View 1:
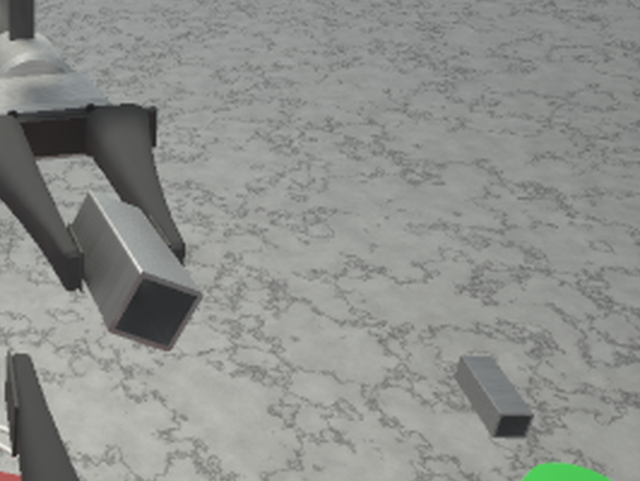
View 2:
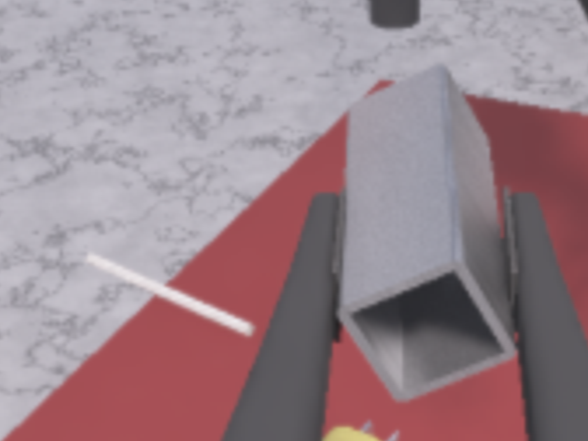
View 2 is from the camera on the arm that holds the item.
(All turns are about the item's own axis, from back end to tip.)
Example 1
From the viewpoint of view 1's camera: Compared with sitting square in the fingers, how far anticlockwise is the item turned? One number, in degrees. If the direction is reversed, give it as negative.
-27
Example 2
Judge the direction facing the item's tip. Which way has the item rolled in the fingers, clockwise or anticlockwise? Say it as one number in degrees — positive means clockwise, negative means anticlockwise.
27
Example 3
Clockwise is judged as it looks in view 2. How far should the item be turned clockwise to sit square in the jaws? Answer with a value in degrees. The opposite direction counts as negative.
27
